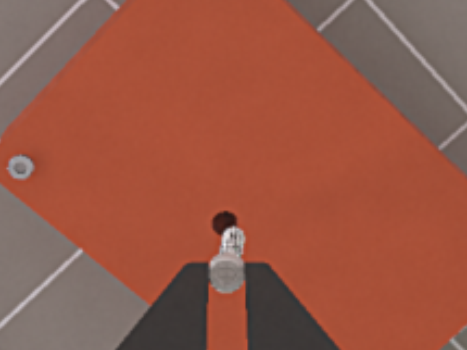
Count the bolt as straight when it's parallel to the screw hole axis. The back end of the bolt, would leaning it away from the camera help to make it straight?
Yes
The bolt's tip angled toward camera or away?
away
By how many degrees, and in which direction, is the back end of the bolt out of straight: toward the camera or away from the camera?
7°, toward the camera
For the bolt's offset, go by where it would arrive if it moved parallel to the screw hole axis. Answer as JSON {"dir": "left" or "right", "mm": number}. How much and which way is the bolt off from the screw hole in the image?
{"dir": "right", "mm": 1.3}
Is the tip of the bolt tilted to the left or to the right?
The tip is tilted to the right.
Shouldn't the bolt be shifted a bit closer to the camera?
No
